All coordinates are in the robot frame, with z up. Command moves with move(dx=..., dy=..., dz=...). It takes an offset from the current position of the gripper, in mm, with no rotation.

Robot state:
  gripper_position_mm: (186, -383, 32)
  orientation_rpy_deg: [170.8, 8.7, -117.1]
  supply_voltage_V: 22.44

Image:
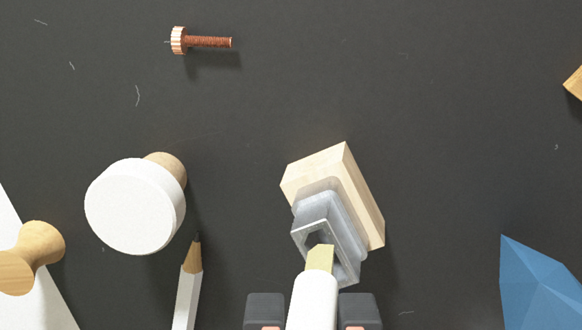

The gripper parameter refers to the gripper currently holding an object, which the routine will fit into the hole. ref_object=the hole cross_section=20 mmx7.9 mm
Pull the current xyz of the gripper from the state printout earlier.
(186, -383, 32)
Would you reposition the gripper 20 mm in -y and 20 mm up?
move(dx=0, dy=-20, dz=20)
